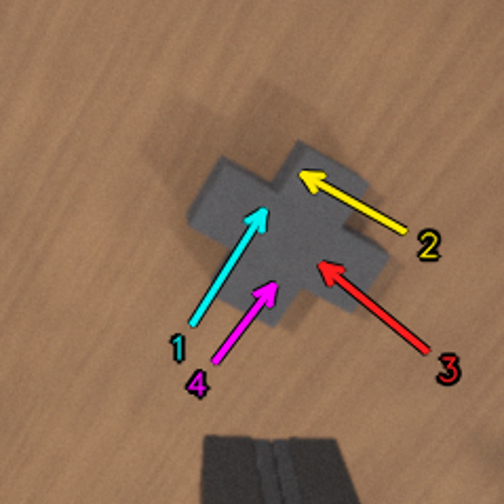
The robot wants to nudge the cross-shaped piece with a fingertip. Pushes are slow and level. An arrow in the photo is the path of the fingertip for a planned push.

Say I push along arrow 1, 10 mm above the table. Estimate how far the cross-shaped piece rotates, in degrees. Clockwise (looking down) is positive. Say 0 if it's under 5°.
23
